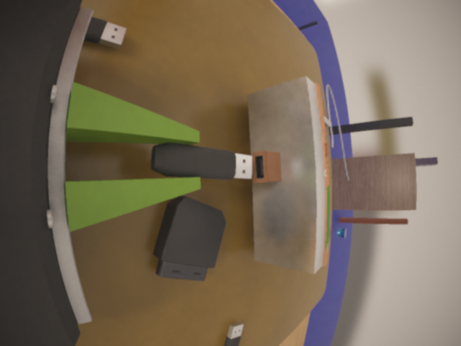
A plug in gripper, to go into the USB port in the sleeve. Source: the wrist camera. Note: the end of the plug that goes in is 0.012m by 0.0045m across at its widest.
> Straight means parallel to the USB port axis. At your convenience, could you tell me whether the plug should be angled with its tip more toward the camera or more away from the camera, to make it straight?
Away

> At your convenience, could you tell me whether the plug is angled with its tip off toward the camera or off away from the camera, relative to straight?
Toward

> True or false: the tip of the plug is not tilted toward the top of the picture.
True

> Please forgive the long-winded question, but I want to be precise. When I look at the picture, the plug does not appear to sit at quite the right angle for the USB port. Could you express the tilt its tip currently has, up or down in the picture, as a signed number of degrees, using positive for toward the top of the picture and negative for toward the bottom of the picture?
-4°

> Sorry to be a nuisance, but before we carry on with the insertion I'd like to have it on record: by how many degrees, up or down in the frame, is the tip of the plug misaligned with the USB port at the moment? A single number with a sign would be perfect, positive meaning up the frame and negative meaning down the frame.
-4°
